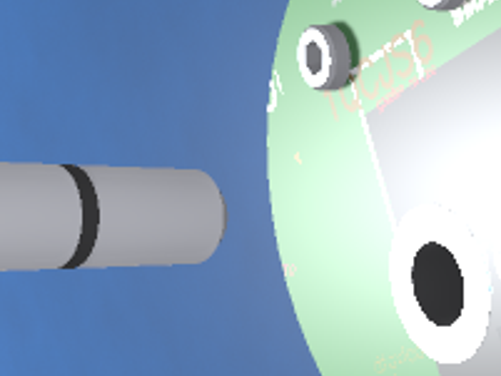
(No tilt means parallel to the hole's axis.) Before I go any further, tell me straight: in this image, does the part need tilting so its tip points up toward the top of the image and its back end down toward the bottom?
Yes
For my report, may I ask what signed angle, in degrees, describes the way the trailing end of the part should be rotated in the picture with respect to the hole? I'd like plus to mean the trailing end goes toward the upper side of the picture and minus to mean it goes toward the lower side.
-7°
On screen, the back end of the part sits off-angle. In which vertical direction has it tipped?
Up
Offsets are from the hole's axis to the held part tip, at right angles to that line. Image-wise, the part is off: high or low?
High
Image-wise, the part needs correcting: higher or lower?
Lower
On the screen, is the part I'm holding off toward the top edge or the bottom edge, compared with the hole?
top
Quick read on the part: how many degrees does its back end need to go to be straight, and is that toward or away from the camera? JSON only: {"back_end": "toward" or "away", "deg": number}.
{"back_end": "away", "deg": 9}
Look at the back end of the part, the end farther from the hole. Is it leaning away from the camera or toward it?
Toward it
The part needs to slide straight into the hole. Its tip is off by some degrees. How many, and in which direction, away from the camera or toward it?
9 degrees, away from the camera.
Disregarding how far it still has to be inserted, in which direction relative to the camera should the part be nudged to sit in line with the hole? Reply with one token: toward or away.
toward
